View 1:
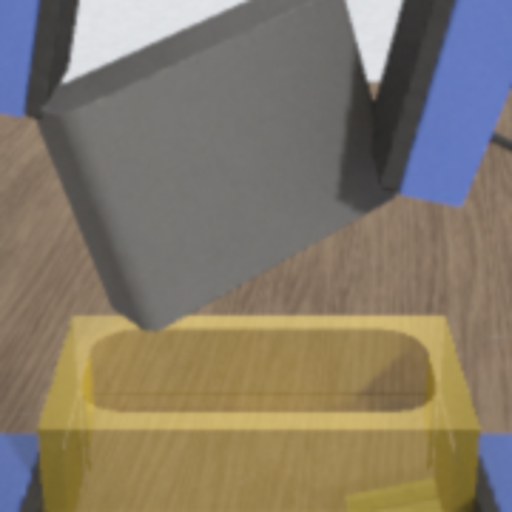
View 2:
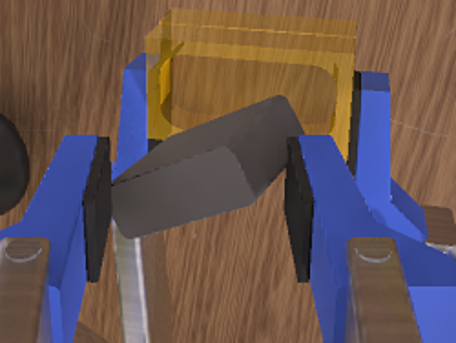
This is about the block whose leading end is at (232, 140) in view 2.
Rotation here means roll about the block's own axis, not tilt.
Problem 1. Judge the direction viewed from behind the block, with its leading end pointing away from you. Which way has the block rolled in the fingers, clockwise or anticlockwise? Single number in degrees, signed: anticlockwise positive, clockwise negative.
31.7
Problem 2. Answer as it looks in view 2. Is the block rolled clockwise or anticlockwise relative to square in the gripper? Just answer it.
Anticlockwise
